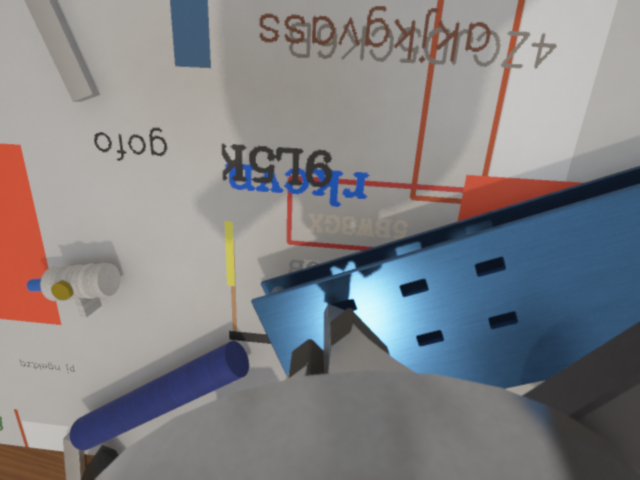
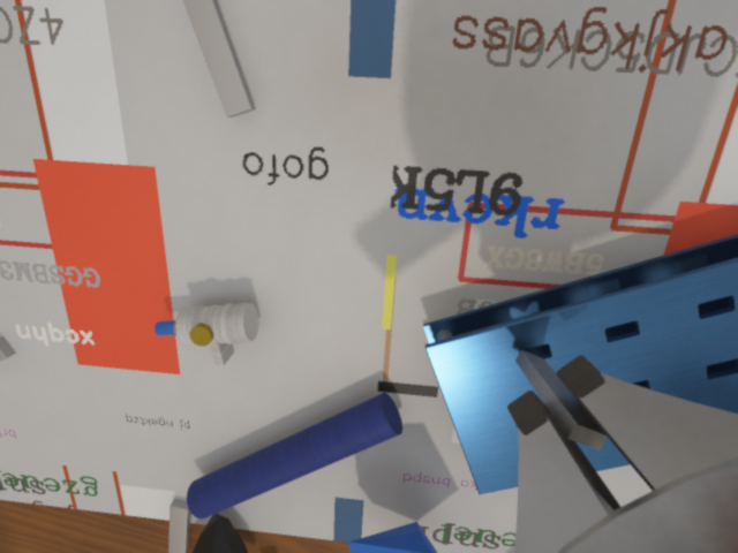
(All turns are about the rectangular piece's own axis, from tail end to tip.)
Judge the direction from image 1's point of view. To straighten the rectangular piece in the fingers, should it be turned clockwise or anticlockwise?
clockwise
